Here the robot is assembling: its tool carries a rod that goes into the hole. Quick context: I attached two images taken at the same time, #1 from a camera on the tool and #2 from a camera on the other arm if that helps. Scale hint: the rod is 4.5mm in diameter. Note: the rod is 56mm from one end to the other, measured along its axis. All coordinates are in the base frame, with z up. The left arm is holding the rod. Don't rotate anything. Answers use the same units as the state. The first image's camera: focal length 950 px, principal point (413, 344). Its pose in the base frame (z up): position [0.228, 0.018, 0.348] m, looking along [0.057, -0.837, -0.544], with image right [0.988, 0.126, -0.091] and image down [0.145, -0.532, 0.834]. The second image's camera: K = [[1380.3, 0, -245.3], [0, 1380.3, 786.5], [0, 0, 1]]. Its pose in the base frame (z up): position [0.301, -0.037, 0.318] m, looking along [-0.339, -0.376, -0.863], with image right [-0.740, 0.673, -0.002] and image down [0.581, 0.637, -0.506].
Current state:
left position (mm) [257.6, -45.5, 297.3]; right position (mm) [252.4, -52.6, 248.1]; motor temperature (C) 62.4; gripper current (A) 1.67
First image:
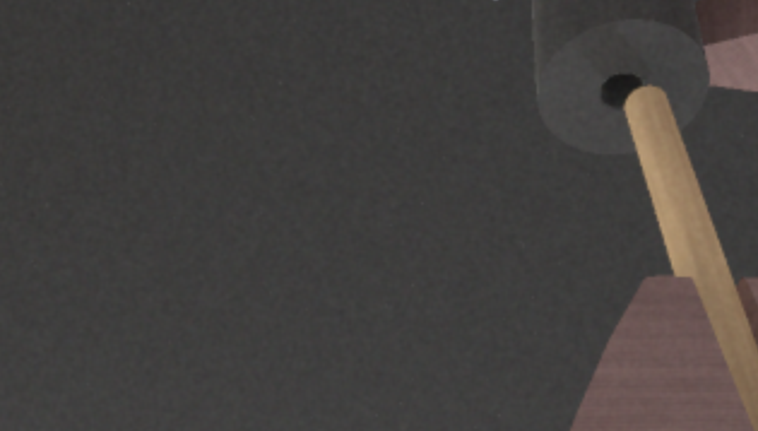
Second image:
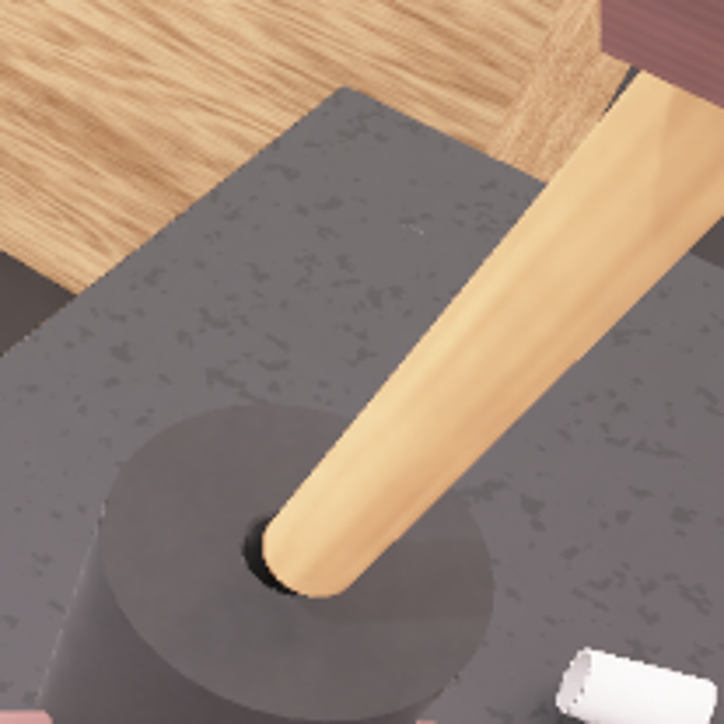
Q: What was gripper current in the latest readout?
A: 1.67 A

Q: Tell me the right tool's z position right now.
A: 248.1 mm

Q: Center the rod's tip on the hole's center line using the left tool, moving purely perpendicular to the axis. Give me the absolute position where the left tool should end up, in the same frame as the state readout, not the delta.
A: [255.6, -46.7, 297.4]
